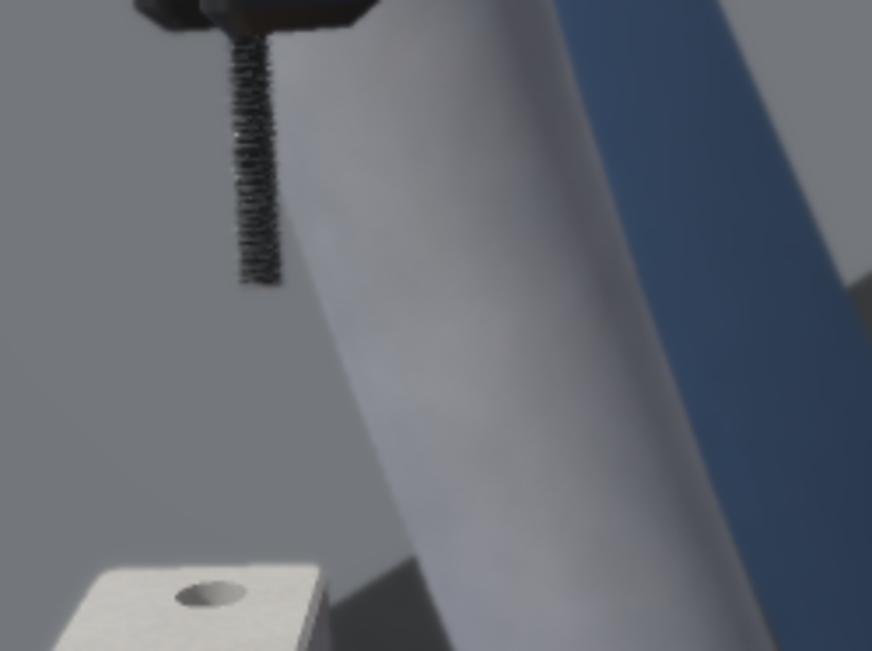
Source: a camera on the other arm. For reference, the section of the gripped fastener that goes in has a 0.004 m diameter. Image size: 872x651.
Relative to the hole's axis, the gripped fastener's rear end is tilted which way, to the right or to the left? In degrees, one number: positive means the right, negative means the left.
0
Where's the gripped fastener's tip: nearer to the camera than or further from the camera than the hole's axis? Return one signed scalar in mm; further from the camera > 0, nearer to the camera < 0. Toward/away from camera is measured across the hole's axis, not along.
7.2
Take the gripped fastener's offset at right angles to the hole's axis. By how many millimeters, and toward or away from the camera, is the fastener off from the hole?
7.2 mm away from the camera.
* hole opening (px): (211, 594)
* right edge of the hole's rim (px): (247, 591)
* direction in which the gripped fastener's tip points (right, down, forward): [0.04, 1.00, 0.08]
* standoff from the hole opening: 22.5 mm
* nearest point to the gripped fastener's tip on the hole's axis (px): (195, 308)
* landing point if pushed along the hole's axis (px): (275, 557)
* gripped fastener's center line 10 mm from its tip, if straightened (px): (254, 161)
